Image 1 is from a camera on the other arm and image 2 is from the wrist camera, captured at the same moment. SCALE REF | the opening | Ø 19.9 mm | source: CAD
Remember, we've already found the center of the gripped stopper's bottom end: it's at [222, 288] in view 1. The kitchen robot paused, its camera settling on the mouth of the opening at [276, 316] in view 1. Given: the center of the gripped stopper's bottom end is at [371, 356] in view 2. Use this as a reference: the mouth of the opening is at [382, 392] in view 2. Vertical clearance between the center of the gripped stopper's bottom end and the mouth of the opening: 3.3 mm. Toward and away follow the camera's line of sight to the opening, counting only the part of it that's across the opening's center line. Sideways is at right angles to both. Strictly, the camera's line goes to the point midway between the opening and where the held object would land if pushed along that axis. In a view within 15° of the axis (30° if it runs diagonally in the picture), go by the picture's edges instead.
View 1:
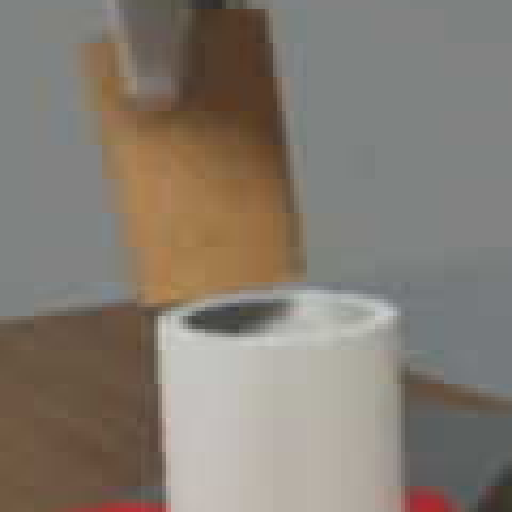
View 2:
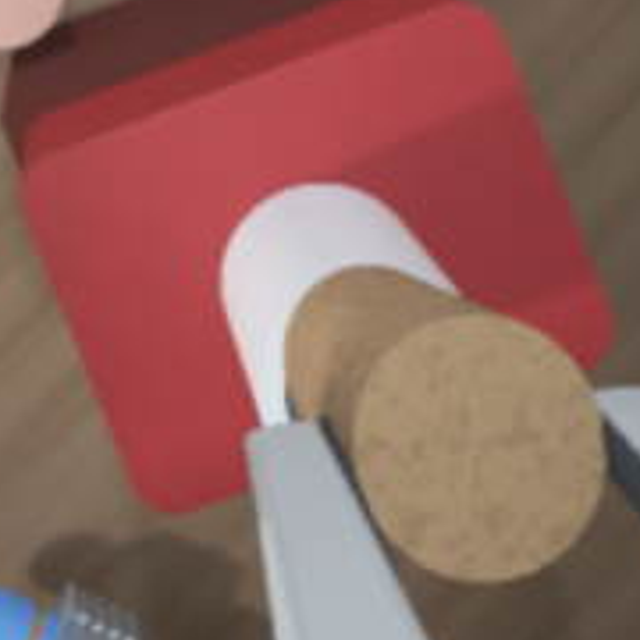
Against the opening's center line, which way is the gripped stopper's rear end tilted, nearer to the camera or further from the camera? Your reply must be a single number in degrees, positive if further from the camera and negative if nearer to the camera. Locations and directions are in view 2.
-7

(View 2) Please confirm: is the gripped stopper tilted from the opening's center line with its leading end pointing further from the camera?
yes

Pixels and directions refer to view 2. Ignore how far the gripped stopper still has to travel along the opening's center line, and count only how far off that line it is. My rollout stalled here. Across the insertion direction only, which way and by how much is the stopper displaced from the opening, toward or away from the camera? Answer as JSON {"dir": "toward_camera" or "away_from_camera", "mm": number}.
{"dir": "toward_camera", "mm": 5}

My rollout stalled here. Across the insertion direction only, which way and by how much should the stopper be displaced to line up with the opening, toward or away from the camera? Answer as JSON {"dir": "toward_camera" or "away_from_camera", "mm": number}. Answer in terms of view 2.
{"dir": "away_from_camera", "mm": 5}

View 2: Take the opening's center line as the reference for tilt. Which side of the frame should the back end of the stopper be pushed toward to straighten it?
Left

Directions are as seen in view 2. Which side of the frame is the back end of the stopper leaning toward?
Right
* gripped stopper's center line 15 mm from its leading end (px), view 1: [194, 147]
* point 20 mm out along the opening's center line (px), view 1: [266, 125]
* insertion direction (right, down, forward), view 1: [0.06, 0.99, 0.13]
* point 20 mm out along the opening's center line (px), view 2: [439, 497]
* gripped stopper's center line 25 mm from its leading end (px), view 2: [467, 436]
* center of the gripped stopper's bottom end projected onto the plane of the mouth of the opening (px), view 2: [363, 343]
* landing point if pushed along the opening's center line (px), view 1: [223, 319]

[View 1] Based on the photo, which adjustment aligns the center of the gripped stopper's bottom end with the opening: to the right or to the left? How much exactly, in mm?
right, 5 mm

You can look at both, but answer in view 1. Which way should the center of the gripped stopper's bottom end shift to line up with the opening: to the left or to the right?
right
